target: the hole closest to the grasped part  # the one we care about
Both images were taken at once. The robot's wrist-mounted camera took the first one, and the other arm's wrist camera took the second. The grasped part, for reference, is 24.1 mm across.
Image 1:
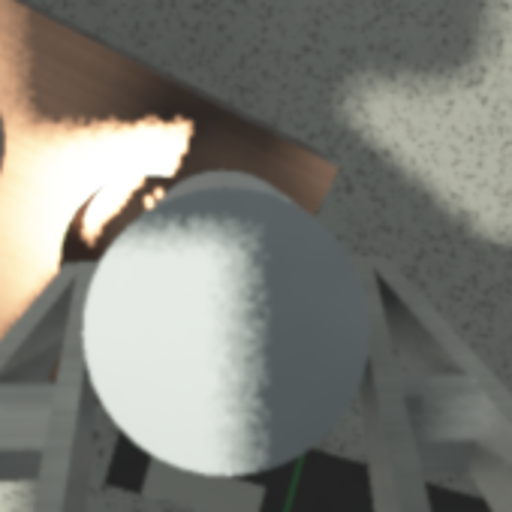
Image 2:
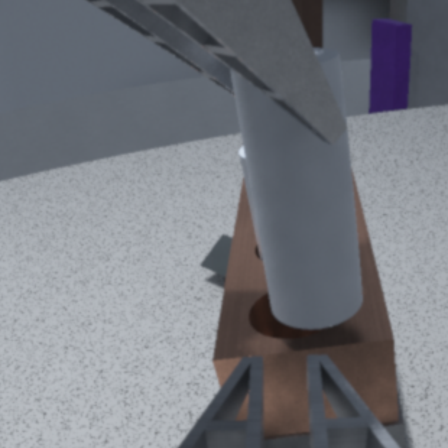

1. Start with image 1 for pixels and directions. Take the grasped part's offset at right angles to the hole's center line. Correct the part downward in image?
Yes

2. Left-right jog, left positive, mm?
11.2 mm

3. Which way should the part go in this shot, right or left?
It should go left.
